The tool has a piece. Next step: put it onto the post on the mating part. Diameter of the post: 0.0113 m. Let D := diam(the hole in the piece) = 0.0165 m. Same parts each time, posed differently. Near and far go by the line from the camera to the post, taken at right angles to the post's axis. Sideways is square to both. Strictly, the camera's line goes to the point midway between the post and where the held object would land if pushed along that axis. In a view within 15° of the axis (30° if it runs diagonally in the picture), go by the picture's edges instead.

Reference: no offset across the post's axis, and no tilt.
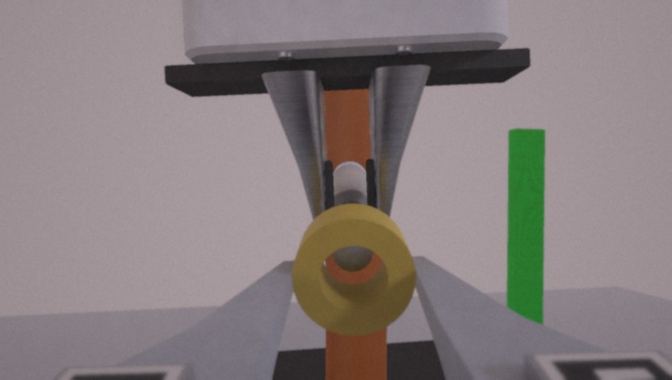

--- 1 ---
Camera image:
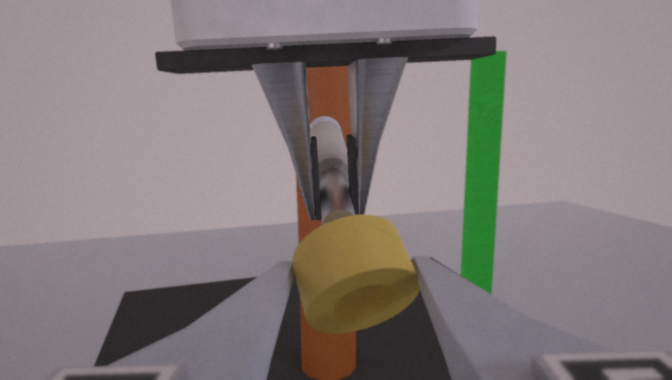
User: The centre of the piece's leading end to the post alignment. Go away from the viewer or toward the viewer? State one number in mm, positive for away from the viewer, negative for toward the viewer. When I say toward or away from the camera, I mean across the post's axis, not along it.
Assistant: +4.3

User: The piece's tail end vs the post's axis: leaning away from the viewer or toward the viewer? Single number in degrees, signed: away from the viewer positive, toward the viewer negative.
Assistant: +28

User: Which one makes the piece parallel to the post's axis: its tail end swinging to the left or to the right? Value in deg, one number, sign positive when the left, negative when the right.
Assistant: +8

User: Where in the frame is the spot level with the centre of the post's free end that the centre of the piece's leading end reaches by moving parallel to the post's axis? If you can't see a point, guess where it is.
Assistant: (339, 213)

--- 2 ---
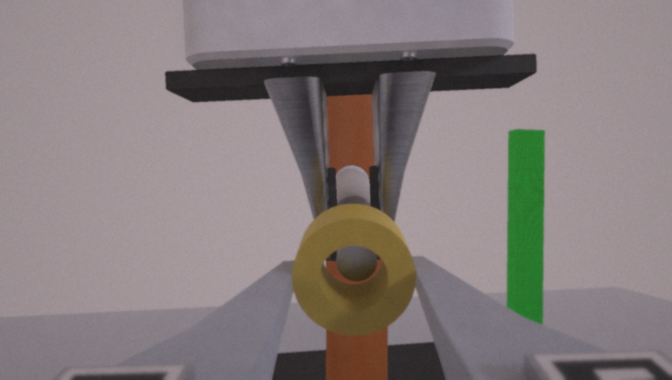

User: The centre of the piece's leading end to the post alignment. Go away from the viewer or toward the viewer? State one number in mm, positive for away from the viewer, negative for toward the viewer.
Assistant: +1.9

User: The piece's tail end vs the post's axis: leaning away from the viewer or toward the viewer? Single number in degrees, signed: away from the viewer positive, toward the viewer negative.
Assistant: 0

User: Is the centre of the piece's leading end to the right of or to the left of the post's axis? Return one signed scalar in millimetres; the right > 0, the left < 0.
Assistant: -1.0

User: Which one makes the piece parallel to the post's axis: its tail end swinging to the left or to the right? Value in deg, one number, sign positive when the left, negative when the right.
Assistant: 0

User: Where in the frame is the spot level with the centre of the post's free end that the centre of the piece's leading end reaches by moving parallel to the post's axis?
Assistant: (352, 255)

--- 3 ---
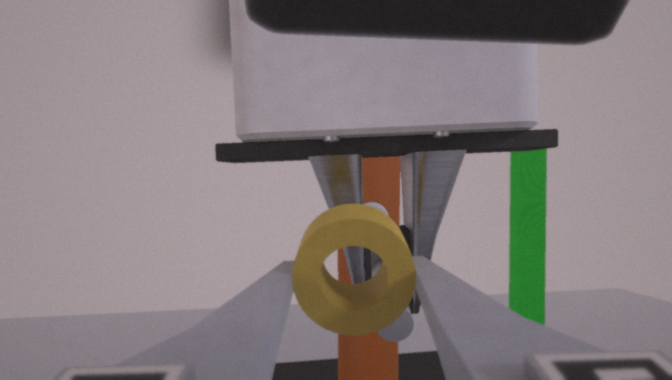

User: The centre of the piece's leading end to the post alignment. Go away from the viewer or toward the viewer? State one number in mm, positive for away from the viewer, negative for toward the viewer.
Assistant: +25.9

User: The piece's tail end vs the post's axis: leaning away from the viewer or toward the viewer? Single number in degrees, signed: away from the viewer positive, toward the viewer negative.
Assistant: 0

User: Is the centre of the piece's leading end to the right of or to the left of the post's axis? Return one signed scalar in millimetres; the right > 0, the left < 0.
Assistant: -9.0

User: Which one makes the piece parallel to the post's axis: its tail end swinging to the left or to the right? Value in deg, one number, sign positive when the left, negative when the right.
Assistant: 0

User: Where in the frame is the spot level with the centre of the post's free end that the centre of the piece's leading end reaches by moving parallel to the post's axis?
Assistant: (352, 247)

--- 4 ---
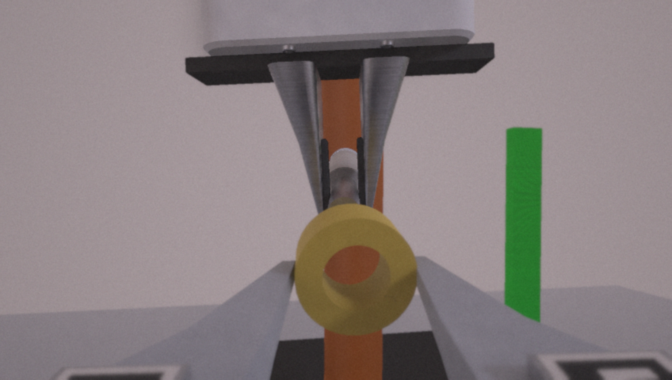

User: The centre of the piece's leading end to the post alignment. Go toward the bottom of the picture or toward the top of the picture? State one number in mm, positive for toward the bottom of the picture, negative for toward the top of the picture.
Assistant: -5.0

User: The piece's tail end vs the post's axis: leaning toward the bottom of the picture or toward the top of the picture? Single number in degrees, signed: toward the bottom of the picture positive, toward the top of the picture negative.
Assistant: 0

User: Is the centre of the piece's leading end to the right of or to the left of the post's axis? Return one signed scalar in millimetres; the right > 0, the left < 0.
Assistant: +1.8

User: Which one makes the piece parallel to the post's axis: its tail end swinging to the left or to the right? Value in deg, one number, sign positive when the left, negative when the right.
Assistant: +5

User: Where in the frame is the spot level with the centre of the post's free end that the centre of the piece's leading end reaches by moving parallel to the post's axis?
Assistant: (349, 227)

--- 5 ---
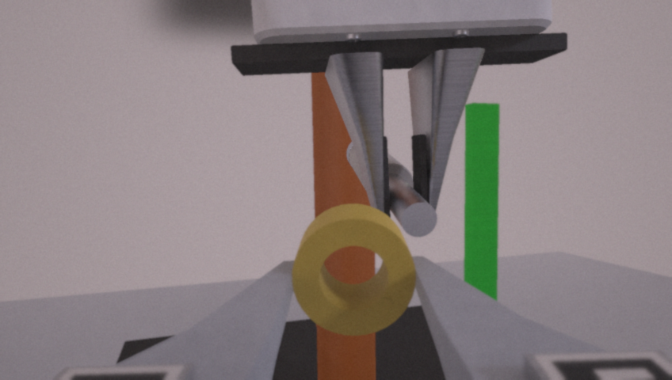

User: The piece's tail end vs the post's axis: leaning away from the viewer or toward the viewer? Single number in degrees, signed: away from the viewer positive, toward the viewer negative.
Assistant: -6

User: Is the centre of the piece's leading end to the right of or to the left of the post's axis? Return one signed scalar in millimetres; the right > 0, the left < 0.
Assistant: -22.0

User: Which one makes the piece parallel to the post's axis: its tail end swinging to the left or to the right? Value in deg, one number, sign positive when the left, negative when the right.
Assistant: -4

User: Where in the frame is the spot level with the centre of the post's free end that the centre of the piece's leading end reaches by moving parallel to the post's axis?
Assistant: (347, 236)

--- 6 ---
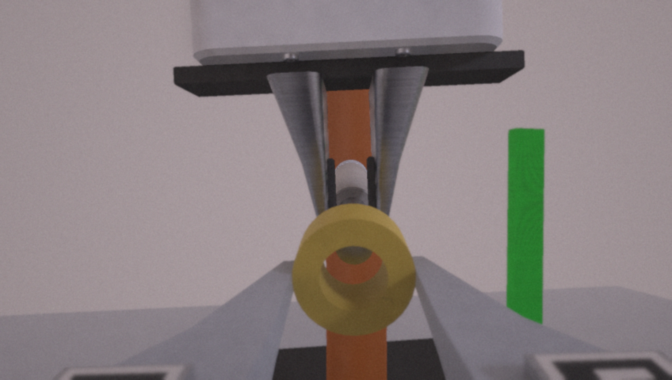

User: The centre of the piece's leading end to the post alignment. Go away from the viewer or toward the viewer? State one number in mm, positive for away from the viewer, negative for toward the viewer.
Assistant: 0.0

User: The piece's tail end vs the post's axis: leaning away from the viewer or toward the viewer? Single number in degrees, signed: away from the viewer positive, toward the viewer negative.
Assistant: 0

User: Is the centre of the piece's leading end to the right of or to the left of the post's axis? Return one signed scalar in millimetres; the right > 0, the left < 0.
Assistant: -0.5

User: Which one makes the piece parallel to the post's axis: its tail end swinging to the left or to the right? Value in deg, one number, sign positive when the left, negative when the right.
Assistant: 0

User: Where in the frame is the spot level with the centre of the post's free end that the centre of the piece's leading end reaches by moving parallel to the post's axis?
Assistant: (352, 246)
